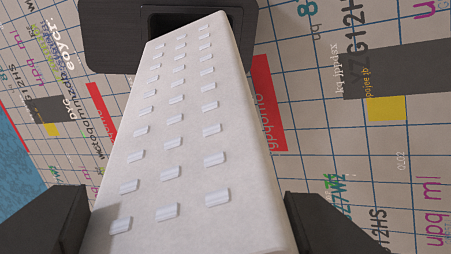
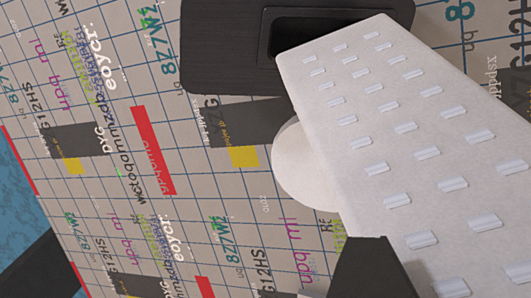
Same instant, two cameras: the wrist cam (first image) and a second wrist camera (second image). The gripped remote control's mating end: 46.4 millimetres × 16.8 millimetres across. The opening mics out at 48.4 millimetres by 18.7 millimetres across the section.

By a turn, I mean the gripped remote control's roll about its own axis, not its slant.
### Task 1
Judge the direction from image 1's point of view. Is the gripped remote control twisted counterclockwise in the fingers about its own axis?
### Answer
Yes
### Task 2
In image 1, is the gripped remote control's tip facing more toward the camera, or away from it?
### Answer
Away
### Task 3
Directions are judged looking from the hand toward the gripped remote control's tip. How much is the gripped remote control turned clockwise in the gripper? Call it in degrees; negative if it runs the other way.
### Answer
-25
